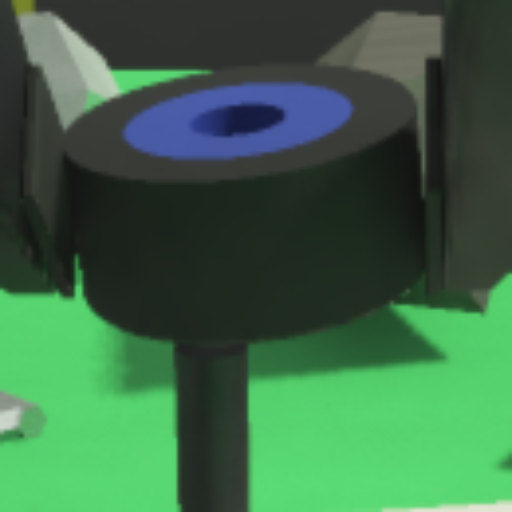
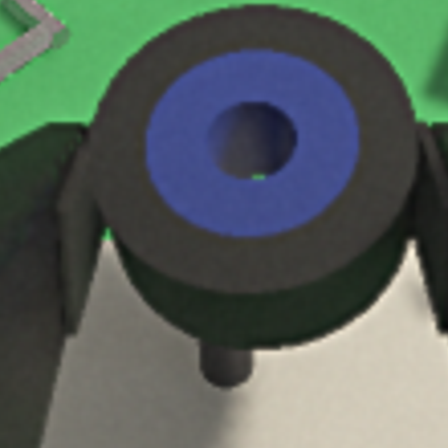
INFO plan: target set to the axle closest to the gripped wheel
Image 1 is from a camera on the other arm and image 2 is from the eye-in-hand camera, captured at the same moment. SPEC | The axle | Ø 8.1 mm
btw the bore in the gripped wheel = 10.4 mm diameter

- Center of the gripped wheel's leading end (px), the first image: [256, 278]
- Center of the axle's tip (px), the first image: [210, 347]
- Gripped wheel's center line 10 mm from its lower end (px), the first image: [246, 192]
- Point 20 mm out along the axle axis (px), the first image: [206, 170]
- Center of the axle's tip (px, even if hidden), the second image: [224, 259]
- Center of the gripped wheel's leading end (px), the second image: [263, 212]
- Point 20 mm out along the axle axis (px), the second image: [222, 171]
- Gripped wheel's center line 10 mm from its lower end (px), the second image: [257, 174]
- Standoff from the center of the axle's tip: 7.2 mm
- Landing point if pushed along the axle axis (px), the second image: [262, 242]
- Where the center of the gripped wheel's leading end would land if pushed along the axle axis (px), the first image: [257, 340]

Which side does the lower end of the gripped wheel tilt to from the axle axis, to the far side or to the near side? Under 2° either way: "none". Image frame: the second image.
Far side

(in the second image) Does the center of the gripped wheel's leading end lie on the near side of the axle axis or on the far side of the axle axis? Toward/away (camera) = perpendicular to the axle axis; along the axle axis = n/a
Far side

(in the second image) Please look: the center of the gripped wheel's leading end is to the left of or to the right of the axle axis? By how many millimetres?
5.0 mm right

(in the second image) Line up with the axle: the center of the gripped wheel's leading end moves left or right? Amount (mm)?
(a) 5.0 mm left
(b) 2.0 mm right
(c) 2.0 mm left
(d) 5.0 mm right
a

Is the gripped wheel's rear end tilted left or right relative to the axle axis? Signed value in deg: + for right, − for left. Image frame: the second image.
-5

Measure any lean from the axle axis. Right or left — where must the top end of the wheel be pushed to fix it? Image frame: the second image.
It must be pushed to the right.
